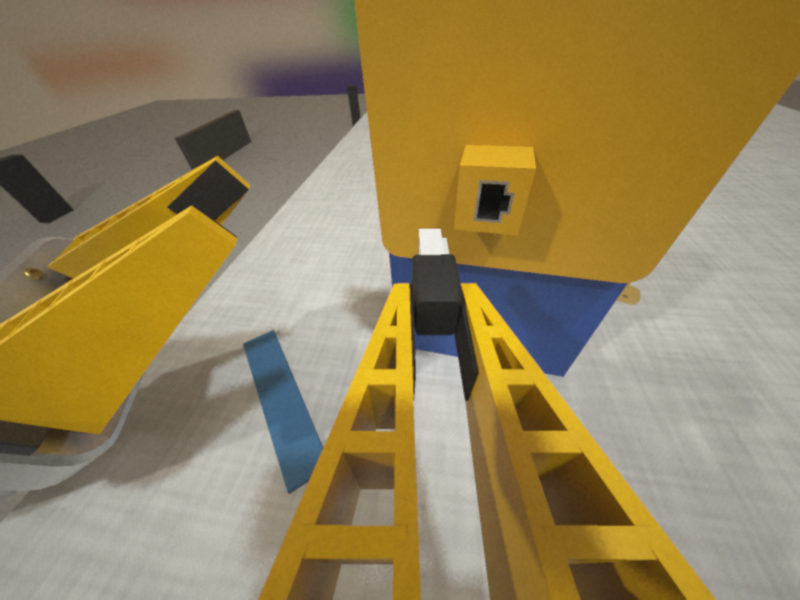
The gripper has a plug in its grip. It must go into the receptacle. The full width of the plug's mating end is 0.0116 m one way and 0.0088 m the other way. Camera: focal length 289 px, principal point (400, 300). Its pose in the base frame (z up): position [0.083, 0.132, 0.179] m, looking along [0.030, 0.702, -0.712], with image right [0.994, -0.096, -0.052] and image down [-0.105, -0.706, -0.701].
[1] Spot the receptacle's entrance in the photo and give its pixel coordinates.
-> (490, 202)

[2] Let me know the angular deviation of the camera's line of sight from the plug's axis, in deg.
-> 36°

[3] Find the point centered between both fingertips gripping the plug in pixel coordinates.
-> (433, 300)

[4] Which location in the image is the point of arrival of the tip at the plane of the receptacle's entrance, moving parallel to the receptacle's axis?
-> (435, 222)

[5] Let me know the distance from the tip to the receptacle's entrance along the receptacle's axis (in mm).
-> 13.7 mm

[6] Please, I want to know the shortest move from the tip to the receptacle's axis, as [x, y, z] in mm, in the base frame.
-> [16.5, -6.1, 9.0]

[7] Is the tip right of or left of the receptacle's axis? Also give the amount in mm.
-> Left, 16.5 mm

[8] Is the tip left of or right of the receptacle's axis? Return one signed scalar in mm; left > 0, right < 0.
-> 16.5

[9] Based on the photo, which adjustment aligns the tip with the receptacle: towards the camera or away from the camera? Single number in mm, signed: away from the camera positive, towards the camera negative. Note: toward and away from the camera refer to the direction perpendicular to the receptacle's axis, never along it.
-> -10.8

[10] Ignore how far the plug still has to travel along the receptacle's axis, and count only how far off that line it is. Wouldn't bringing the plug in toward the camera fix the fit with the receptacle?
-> Yes

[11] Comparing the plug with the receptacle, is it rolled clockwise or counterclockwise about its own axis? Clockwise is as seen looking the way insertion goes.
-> Clockwise

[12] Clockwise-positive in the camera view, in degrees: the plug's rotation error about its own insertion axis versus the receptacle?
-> 3°

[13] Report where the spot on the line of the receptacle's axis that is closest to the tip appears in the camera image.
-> (488, 224)

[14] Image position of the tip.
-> (428, 244)

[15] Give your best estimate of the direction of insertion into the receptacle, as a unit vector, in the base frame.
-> [0.35, 0.94, 0.00]

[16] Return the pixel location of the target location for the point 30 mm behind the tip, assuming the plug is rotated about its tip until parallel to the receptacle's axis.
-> (406, 310)

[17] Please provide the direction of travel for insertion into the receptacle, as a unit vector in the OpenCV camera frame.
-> [0.26, -0.70, 0.67]

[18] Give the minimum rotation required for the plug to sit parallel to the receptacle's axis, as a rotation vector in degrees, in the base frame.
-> [-1, 0, -15]

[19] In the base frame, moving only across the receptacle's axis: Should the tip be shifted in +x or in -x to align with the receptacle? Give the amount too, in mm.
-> +x, 16.5 mm

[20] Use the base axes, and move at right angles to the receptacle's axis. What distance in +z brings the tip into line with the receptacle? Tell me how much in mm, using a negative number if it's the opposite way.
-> 9.0
